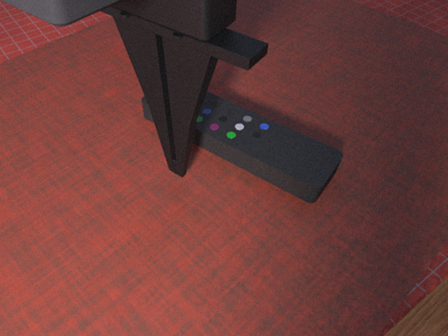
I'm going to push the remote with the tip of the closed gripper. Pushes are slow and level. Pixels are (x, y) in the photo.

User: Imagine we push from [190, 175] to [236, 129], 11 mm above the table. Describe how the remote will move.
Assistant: It slides along with almost no turn.
